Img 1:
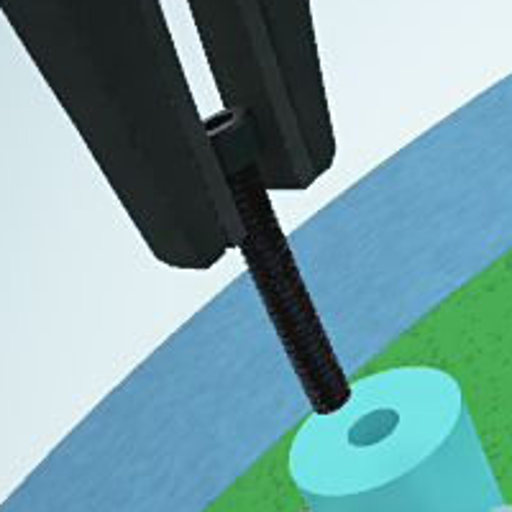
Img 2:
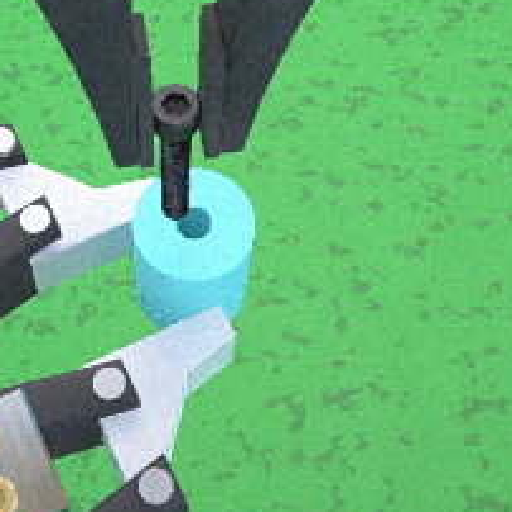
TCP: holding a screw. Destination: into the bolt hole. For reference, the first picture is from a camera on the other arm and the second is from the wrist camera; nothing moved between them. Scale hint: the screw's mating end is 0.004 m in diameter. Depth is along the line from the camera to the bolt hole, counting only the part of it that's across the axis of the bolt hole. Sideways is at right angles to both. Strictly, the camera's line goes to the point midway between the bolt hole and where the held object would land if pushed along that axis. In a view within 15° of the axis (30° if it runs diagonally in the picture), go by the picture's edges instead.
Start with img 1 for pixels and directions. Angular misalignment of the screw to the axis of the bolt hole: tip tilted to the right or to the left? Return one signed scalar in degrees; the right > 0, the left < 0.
1

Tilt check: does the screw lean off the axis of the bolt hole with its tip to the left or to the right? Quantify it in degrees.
Right, 1°

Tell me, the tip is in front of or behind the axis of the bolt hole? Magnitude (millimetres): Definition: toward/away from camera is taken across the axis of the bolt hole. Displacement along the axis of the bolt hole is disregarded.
In front, 1 mm

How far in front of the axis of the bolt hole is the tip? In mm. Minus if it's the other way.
1
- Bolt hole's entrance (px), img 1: (373, 427)
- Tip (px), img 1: (332, 401)
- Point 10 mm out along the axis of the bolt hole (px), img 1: (334, 339)
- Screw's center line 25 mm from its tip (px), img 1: (224, 150)
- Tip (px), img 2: (175, 208)
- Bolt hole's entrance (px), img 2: (193, 222)
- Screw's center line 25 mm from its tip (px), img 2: (175, 114)
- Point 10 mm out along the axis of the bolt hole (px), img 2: (195, 190)
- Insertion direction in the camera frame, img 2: [0.02, 0.53, 0.85]
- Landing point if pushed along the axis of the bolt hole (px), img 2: (174, 224)
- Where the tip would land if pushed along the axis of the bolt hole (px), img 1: (354, 446)
